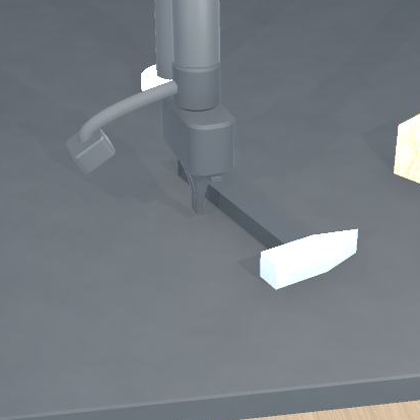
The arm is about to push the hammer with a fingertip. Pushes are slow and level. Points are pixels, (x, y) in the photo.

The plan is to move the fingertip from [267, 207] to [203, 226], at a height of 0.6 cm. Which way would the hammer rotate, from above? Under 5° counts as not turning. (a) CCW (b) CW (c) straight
a

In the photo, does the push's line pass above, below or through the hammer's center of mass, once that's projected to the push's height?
Above it

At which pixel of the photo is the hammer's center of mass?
[296, 251]

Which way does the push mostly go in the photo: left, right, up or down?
left
